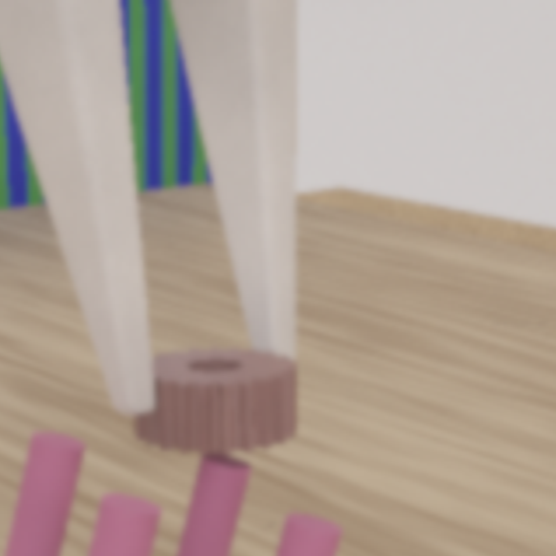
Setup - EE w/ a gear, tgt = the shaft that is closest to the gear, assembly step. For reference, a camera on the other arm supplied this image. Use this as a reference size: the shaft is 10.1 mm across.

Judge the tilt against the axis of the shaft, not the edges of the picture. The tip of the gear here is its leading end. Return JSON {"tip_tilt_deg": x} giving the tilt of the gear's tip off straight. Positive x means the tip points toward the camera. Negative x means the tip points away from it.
{"tip_tilt_deg": -4.5}

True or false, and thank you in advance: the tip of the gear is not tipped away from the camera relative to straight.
False

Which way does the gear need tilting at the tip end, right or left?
Left

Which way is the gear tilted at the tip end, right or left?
Right

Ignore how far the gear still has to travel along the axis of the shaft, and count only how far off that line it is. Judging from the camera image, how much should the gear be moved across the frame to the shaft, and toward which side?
3.4 mm toward the right
